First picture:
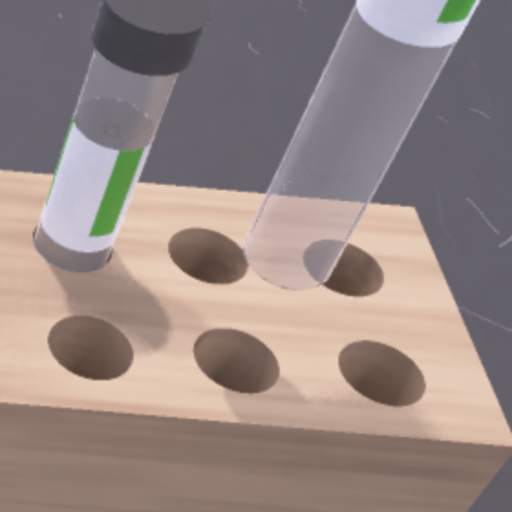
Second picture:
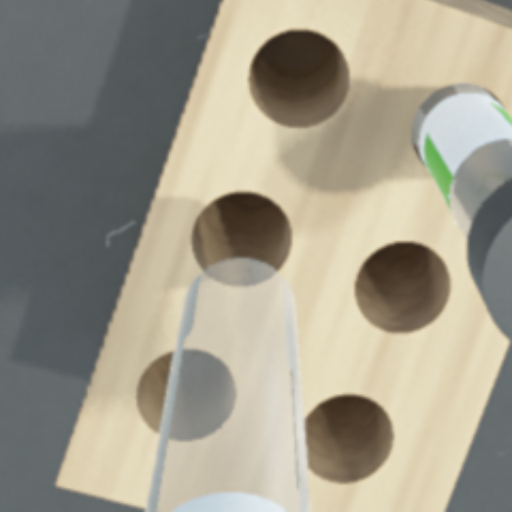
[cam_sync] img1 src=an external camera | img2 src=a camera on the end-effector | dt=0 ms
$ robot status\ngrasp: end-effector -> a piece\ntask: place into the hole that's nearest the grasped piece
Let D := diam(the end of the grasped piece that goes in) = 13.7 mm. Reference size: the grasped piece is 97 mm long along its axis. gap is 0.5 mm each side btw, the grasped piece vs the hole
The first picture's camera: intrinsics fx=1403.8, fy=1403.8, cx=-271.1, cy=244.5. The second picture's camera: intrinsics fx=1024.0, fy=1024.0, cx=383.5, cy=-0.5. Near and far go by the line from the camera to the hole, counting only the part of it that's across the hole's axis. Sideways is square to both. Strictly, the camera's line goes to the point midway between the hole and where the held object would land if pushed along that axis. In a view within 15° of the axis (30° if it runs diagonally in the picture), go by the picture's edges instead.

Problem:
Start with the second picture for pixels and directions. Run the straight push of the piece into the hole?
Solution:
Yes. It's lined up and straight, so slide it straight in.
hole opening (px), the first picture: [236, 360]
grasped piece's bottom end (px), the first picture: [284, 262]
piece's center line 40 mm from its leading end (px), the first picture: [385, 61]
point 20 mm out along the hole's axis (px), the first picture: [277, 279]
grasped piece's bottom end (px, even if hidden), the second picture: [239, 308]
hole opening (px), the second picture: [242, 239]
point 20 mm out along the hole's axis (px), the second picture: [238, 296]
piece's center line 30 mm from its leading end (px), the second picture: [232, 446]
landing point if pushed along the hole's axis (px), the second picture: [243, 237]
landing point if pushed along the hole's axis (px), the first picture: [234, 359]
